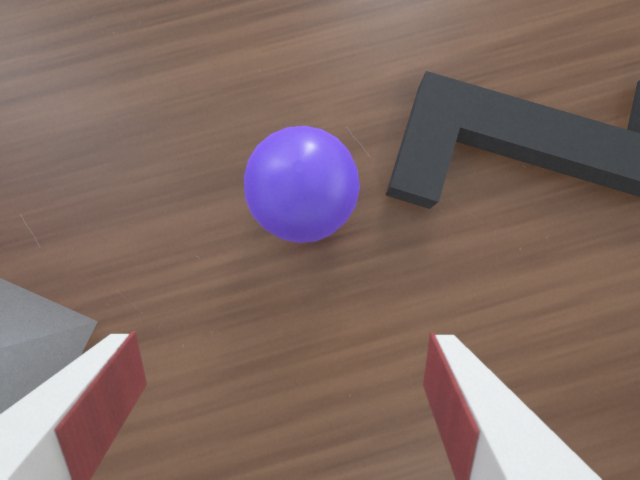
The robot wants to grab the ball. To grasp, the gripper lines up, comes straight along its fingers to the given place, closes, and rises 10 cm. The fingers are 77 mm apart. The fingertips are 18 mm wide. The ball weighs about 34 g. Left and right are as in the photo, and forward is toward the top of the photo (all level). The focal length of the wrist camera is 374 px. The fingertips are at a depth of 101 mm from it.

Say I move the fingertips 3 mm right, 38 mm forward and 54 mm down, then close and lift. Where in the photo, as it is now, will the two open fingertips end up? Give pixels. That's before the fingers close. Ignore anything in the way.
[214, 244] and [393, 245]

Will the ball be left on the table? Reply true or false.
true
